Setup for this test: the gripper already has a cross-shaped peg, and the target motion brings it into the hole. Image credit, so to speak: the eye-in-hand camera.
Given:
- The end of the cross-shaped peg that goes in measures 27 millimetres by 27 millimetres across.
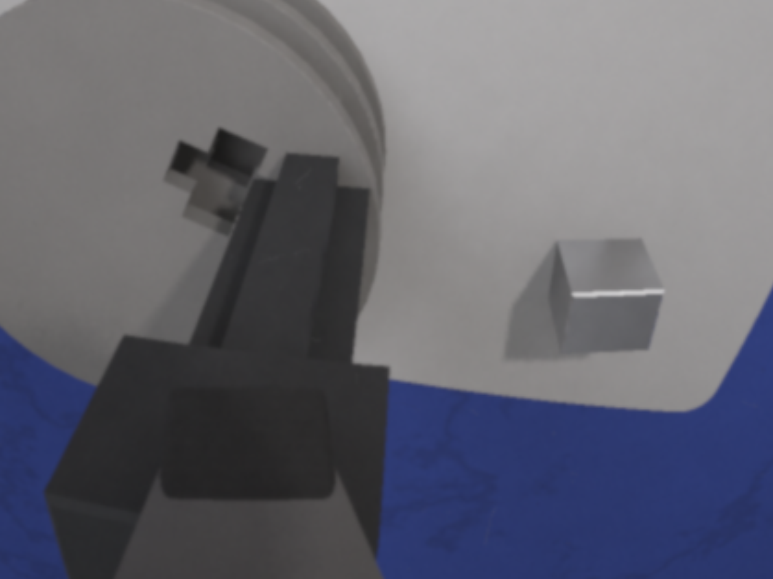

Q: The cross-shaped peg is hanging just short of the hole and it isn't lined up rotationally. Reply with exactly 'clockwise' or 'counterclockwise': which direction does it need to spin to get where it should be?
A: clockwise

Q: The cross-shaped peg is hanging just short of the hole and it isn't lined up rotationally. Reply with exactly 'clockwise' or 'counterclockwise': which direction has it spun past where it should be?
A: counterclockwise

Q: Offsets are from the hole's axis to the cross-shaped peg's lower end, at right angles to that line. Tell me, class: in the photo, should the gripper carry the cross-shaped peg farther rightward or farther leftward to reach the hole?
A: It should carry it farther leftward.

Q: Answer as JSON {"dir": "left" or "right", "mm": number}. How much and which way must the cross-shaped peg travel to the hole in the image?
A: {"dir": "left", "mm": 21.0}

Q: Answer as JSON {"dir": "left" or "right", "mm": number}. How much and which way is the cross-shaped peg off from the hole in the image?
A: {"dir": "right", "mm": 21.0}
